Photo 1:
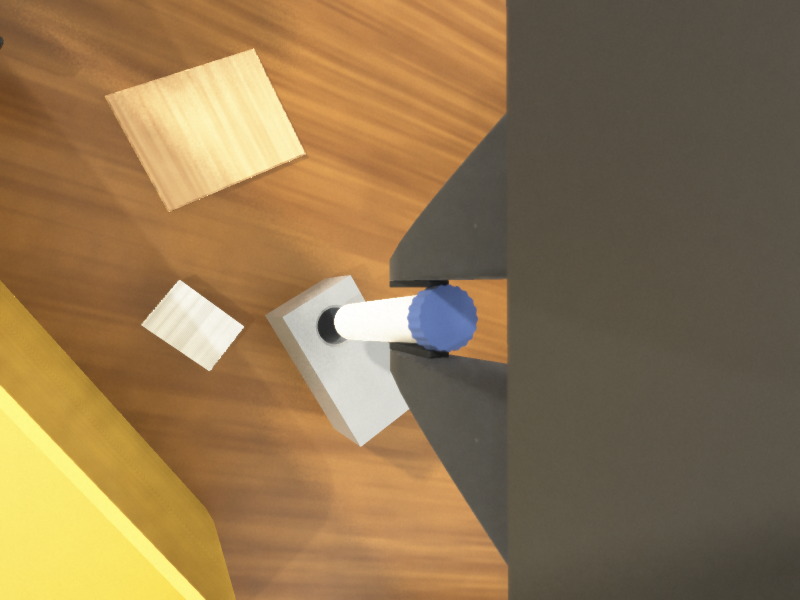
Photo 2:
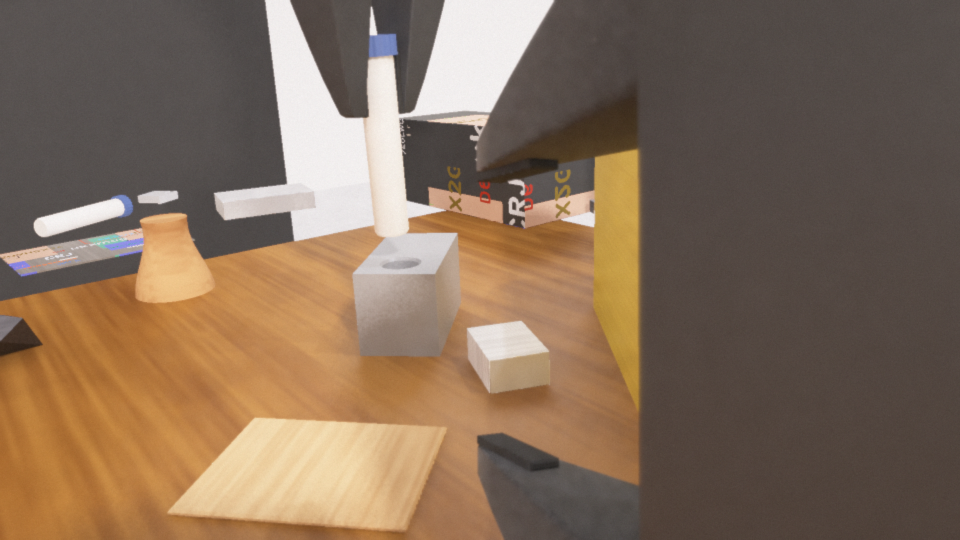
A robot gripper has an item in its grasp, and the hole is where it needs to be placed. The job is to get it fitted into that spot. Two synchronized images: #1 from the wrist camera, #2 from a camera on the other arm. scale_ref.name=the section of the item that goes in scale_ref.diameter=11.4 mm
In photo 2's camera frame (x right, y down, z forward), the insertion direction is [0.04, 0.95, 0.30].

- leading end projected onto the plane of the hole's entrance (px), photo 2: (394, 263)
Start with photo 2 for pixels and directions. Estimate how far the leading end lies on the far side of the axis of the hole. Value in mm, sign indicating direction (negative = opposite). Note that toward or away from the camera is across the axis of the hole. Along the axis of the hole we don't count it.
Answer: 0
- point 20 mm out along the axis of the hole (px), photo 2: (396, 205)
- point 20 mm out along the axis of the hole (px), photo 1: (357, 328)
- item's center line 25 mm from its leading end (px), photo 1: (380, 320)
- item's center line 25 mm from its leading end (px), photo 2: (384, 158)
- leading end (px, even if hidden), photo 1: (350, 321)
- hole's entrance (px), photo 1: (336, 325)
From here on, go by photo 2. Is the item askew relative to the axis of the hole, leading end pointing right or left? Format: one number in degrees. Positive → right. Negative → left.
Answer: 1
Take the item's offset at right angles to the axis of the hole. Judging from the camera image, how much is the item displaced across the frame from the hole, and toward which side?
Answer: 2 mm toward the left
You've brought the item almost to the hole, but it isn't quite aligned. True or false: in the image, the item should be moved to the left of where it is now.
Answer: False
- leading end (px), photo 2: (392, 232)
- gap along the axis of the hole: 11 mm
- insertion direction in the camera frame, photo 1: [-0.42, 0.03, 0.91]
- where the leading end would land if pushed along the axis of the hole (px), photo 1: (339, 320)
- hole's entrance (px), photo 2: (400, 263)
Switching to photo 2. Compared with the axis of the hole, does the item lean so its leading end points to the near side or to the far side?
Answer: far side
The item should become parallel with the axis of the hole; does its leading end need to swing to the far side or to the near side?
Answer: near side
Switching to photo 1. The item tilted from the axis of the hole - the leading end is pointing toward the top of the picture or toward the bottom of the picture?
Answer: down
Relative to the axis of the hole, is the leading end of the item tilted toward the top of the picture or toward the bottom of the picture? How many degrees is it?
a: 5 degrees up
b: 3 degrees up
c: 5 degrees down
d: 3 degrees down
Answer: d
